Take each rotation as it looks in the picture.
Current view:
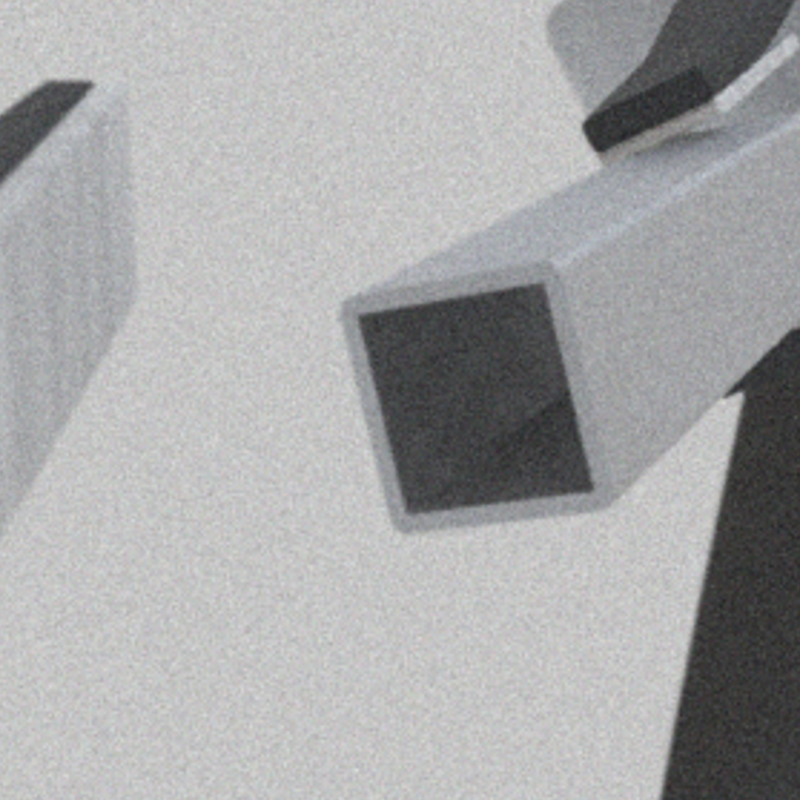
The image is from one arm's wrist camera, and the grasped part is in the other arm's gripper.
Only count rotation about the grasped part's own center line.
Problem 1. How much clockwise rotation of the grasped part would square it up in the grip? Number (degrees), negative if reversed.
-13
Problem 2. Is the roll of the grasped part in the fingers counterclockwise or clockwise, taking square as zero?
clockwise
